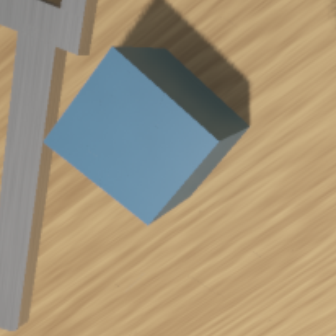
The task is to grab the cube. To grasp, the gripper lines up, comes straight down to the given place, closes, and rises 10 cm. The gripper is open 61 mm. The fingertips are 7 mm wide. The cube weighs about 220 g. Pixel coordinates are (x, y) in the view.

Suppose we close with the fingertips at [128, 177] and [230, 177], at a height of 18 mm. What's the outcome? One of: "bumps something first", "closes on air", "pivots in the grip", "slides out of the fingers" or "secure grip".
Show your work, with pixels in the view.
Way in: clear.
The fingers overlap it by 44 mm from their tips.
They meet a corner or a slope.
That's too steep for friction to hold.
Answer: slides out of the fingers
